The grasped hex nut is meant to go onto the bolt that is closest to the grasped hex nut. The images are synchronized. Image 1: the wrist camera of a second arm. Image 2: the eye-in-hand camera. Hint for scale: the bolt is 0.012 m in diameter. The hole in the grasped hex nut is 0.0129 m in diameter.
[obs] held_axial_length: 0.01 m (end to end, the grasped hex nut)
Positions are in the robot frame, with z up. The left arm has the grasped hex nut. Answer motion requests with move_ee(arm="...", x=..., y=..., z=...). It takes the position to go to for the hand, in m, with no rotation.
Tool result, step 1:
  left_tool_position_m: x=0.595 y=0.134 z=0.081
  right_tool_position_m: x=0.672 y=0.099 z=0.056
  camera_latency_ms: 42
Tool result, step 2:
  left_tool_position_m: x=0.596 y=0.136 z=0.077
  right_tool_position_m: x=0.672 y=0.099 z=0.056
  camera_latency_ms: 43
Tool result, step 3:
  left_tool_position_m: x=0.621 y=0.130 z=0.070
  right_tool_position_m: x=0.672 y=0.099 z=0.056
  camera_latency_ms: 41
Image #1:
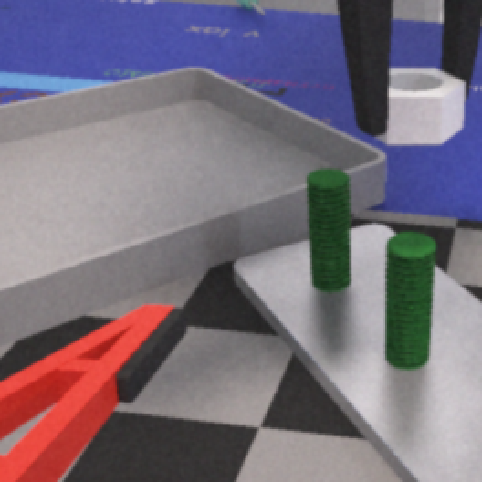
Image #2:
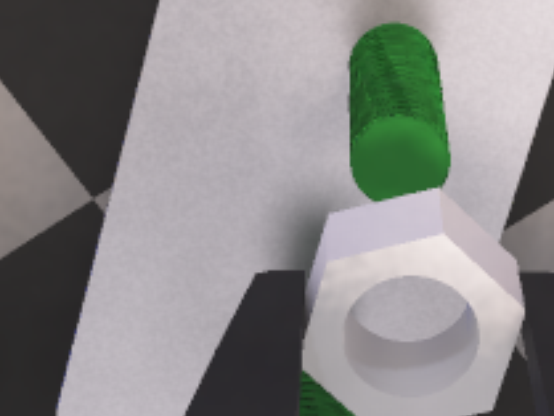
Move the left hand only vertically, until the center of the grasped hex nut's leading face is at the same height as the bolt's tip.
move_ee(arm="left", x=0.621, y=0.130, z=0.042)
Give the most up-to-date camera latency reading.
41 ms
